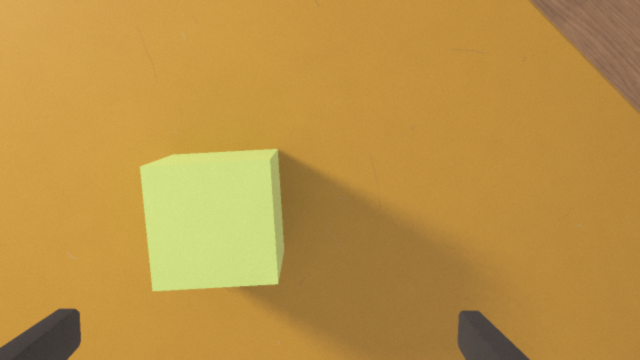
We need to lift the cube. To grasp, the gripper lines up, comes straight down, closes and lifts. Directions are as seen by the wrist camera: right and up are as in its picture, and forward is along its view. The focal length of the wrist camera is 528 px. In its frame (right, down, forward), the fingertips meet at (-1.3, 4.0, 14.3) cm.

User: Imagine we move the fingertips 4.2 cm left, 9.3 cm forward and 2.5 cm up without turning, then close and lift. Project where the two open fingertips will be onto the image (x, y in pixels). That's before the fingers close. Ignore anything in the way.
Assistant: (81, 212) and (310, 214)

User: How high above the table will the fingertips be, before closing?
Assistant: 2.4 cm

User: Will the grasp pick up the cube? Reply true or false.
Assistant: true

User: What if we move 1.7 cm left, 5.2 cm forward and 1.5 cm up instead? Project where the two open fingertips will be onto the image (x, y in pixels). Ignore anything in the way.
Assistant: (97, 247) and (374, 249)

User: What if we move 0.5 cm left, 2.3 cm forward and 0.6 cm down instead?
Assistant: (98, 325) and (423, 326)
